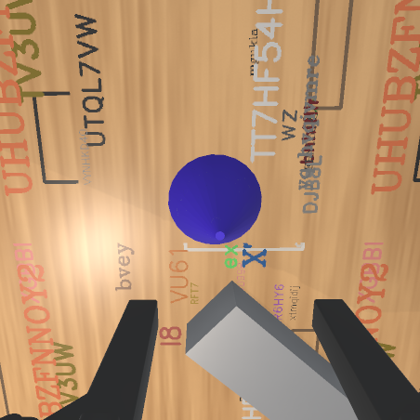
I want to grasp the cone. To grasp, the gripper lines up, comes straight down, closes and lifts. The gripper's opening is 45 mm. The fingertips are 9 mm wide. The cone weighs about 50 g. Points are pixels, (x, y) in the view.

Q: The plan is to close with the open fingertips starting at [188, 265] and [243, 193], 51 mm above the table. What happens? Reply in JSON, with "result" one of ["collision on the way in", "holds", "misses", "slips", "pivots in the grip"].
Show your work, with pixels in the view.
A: Way in: clear.
The fingers overlap it by 10 mm from their tips.
Width at the pads: 12 mm
Once gripped, the pads press on it about 25° from head-on.
Weight: about 50 g
Center of mass: [216, 208], 1 mm horizontally from the middle of where it's gripped
The pads can hold that.
Answer: {"result": "holds"}
